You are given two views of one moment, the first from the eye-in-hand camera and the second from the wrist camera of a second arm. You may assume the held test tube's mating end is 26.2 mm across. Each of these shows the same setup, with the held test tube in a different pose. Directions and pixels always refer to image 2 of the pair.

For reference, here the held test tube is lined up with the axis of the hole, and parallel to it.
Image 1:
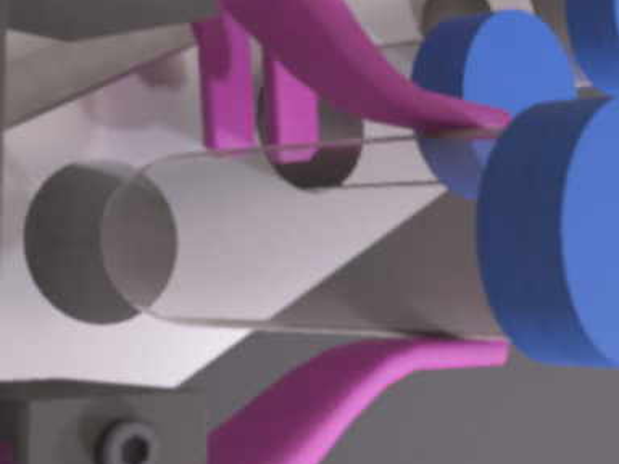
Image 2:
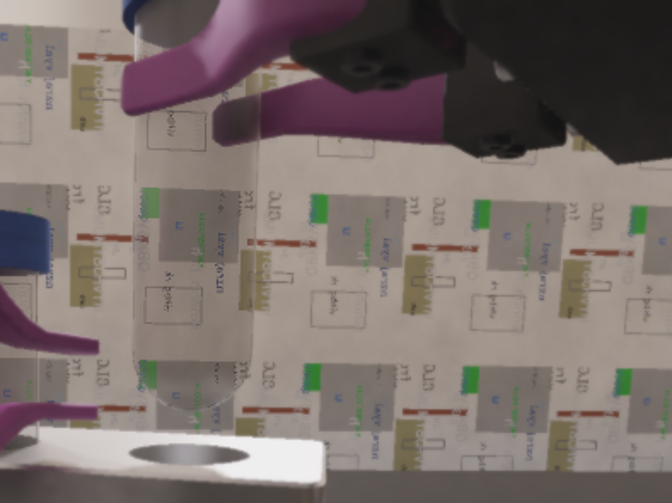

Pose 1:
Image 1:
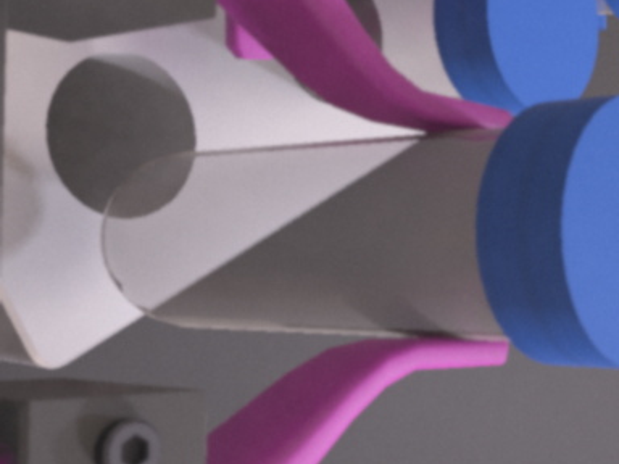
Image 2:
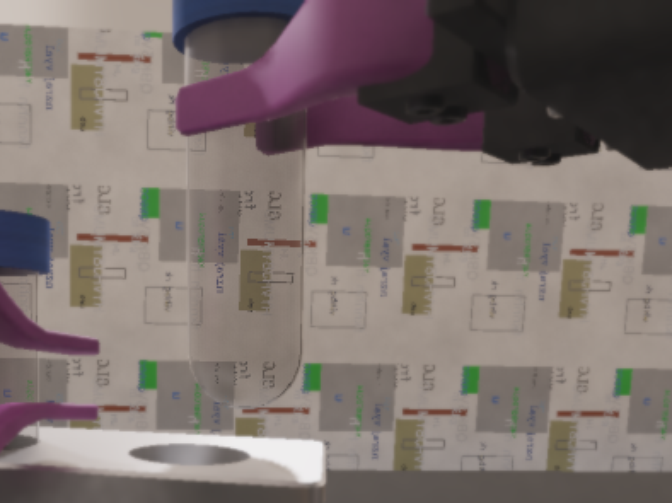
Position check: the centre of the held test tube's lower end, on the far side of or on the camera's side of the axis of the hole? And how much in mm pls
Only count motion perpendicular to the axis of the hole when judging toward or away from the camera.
far side, 11.6 mm
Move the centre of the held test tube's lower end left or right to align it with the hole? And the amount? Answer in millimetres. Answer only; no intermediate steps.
left, 12.2 mm
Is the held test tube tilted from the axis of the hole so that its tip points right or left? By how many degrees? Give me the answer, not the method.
right, 2°
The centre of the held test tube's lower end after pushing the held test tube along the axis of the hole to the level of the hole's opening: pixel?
[243, 446]
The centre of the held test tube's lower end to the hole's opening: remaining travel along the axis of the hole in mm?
9.1 mm
